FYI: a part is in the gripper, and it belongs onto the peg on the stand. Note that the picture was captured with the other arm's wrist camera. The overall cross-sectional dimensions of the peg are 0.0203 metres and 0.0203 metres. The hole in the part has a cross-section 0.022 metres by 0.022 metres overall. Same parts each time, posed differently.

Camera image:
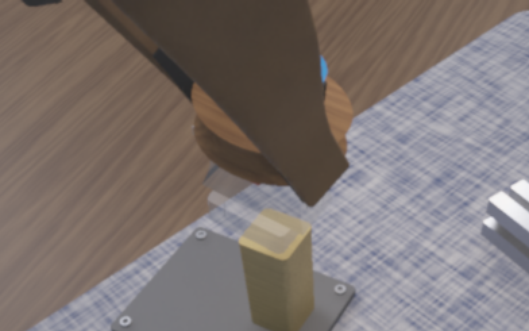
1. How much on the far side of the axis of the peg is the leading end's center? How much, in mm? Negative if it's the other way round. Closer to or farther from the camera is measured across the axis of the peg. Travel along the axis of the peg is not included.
-3.2
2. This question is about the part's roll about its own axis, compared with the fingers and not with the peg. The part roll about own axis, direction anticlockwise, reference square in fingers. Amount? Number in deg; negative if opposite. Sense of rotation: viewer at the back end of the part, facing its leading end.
20
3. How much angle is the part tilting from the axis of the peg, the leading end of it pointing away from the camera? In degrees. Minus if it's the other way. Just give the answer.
3
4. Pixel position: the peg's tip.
(275, 233)

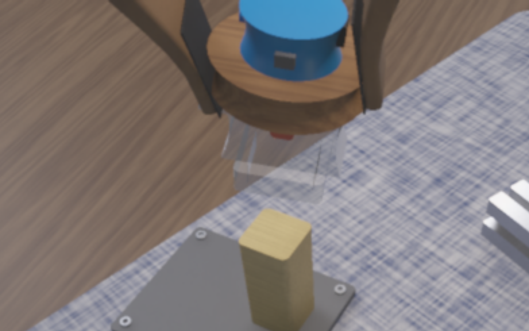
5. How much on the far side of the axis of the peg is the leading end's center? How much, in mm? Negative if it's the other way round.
7.3
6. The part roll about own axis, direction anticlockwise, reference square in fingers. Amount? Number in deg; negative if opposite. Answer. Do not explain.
0
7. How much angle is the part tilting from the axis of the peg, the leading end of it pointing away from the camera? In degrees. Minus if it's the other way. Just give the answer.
4
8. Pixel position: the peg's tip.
(275, 233)

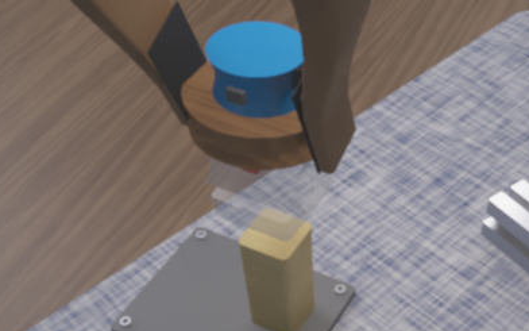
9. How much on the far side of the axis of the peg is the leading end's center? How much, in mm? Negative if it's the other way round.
0.0
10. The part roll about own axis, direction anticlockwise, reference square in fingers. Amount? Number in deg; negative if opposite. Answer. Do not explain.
0
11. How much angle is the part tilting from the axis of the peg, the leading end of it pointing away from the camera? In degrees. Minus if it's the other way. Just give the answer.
0
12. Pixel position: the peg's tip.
(275, 233)

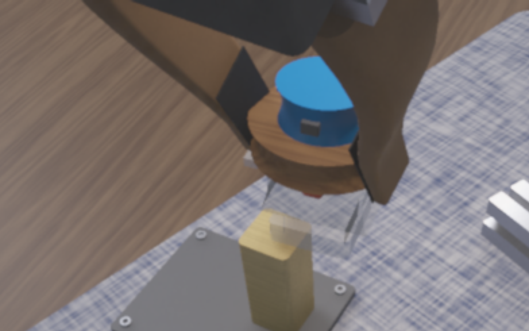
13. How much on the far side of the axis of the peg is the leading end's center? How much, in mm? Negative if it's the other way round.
2.1
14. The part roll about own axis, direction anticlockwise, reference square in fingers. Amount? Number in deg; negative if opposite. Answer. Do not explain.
13
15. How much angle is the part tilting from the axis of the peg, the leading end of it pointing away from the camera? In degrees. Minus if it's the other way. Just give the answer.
0
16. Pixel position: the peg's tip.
(275, 233)

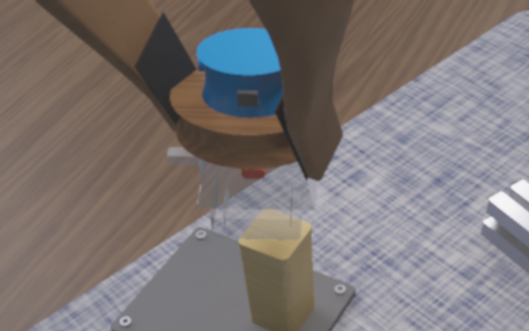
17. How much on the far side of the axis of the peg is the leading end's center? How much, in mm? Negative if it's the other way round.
-2.7
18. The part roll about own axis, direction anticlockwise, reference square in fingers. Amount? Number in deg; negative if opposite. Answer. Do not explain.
28
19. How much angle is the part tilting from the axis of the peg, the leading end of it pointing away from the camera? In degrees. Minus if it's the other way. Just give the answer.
-4
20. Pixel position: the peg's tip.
(275, 233)

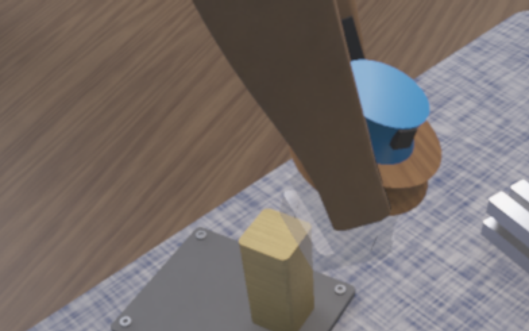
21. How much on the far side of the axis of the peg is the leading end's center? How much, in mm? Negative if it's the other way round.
-10.0
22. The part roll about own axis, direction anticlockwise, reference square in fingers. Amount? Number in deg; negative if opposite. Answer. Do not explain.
28
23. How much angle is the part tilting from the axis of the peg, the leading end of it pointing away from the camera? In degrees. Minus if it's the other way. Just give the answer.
1
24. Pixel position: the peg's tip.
(275, 233)

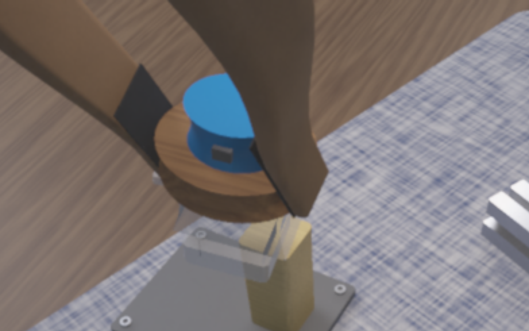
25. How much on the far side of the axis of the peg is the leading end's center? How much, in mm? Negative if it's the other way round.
-9.1
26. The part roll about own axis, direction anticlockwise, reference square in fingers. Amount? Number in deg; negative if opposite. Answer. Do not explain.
14
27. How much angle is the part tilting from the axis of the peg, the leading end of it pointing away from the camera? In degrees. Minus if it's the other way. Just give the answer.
3
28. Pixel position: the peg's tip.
(275, 233)
